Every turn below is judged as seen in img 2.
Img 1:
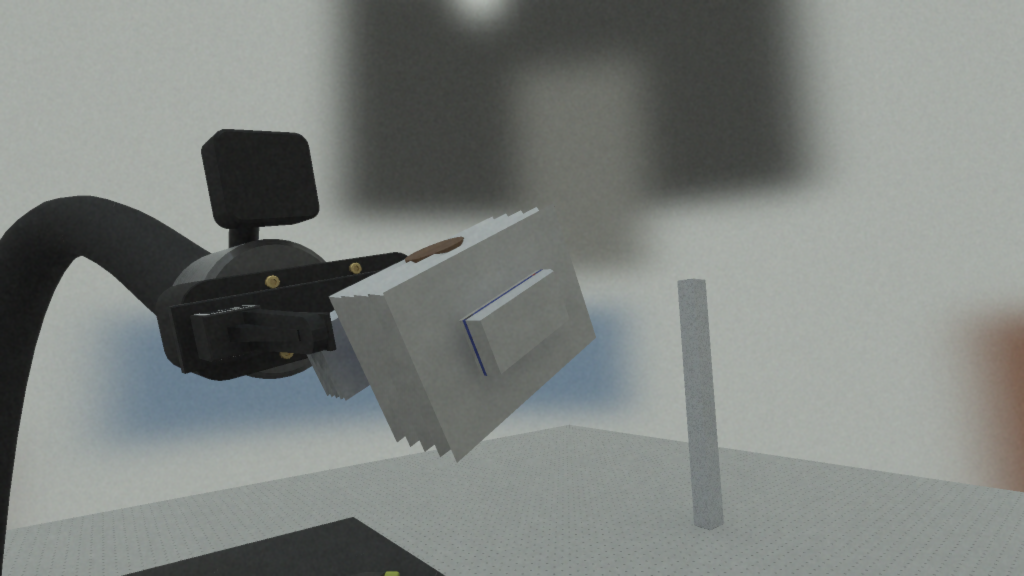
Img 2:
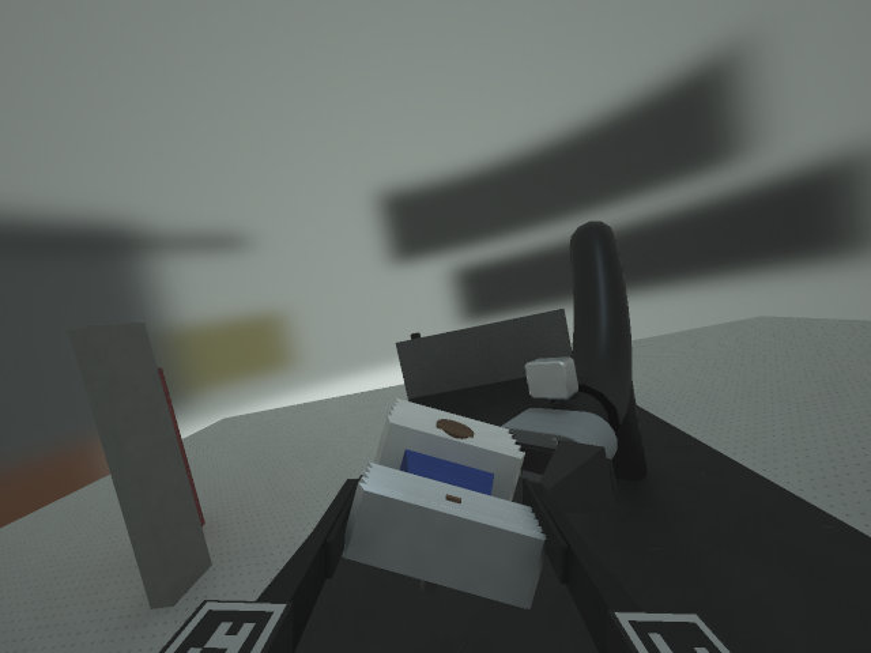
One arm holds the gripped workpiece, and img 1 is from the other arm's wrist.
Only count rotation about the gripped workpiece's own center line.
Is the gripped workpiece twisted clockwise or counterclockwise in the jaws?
Clockwise
